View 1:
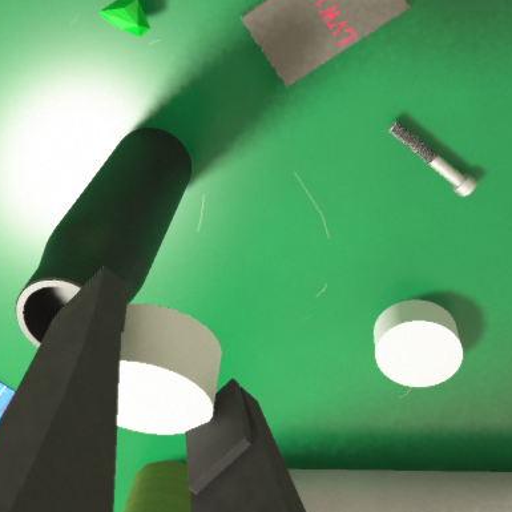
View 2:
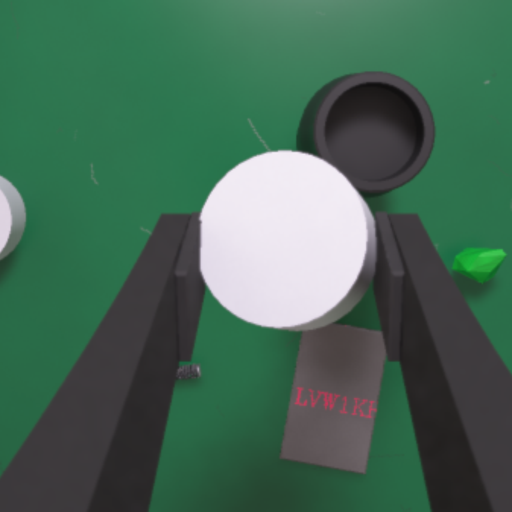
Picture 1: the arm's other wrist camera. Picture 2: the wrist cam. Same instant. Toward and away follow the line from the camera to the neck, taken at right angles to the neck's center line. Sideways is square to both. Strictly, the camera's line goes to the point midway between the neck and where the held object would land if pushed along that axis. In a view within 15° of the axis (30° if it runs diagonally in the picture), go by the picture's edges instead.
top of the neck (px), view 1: (61, 320)
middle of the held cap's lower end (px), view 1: (154, 343)
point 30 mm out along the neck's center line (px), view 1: (17, 395)
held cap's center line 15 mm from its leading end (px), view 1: (141, 399)
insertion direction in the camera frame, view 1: [0.22, -0.47, 0.85]
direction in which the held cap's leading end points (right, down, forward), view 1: [0.18, -0.74, 0.64]
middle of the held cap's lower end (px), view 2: (298, 247)
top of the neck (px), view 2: (374, 131)
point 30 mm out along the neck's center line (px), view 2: (391, 126)
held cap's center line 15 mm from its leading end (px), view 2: (279, 236)
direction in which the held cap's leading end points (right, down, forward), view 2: [0.24, 0.29, 0.93]
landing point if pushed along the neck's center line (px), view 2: (298, 241)
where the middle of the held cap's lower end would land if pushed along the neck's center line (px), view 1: (164, 314)
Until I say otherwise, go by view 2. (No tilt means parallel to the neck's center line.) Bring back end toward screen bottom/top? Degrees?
Toward screen bottom, 13.7°
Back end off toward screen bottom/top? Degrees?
Toward screen top, 13.7°
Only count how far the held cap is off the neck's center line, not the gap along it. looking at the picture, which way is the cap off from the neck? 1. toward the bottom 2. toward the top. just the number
1
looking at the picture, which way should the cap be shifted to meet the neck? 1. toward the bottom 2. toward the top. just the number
2
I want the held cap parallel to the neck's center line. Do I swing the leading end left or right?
left
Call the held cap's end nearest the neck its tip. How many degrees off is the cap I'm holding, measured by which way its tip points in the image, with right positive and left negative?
14.0°
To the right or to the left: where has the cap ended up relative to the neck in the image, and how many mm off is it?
To the left, 17 mm
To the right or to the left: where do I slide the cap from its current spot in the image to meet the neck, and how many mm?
To the right, 17 mm
